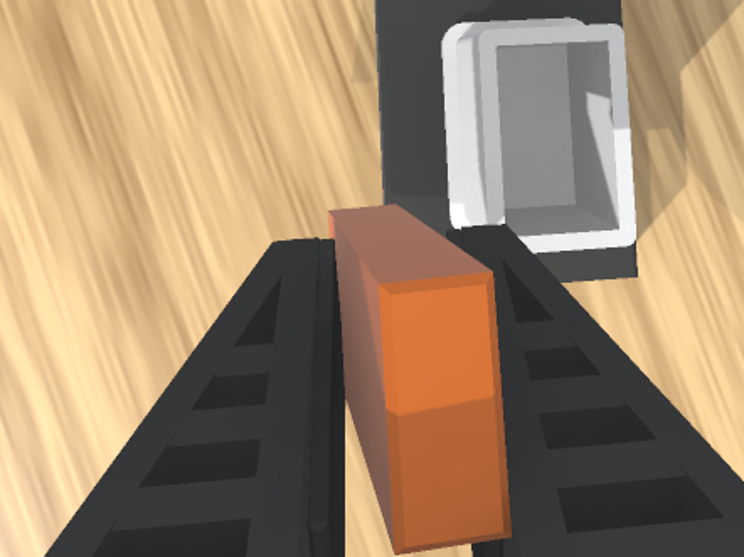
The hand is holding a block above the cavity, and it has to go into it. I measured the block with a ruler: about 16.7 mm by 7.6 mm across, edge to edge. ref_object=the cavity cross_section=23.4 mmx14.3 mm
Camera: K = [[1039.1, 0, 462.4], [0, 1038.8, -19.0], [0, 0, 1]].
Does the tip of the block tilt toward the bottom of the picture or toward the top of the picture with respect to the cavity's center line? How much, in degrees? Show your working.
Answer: Tip at (366, 283)
30 mm back along its center line: (403, 344)
If it were straight, that would be at (374, 358)
The difference has a component of 12.7 px toward the top of the picture
At about 12.52 px/mm, that's 12.7 / 12.52 = 1.0 mm
Its back end leans asin(1.0 / 30) = 2° that way, so its tip points toward the bottom of the picture
Answer: Down, 2°

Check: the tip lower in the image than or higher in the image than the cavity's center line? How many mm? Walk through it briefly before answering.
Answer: Tip at (366, 283), cavity at (557, 137)
Gap along the axis ≈ 10.2 mm
Pushed straight in, it lands at (363, 266)
Its miss has a component of 125.5 px toward the bottom of the picture
Scale that way ≈ 8.31 px/mm
Offset = 125.5 / 8.31 = 15.1 mm
Answer: Lower, 15.1 mm

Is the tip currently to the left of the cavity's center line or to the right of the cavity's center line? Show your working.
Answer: Tip at (366, 283), cavity at (557, 137)
Gap along the axis ≈ 10.2 mm
Pushed straight in, it lands at (363, 266)
Its miss has a component of 193.7 px to the left
Scale that way ≈ 8.14 px/mm
Offset = 193.7 / 8.14 = 23.8 mm
Answer: Left

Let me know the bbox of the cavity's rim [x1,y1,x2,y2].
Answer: [495, 40, 619, 237]

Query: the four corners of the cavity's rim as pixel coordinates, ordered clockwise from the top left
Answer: (495, 45), (608, 40), (619, 229), (505, 237)

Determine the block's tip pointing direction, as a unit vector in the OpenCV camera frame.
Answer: [-0.19, 0.12, 0.97]
